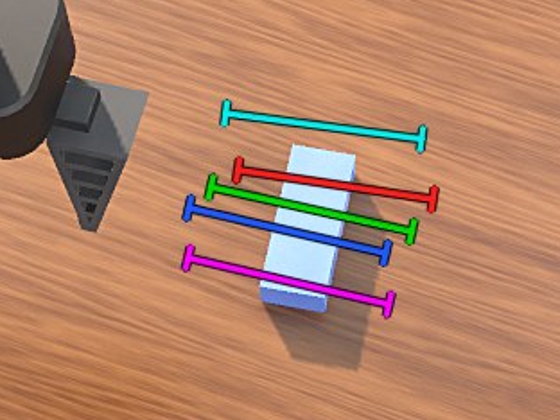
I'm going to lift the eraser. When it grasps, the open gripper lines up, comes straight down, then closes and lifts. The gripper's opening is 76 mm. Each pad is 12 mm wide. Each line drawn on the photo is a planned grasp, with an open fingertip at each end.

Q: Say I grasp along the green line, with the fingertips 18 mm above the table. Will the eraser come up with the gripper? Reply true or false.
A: false
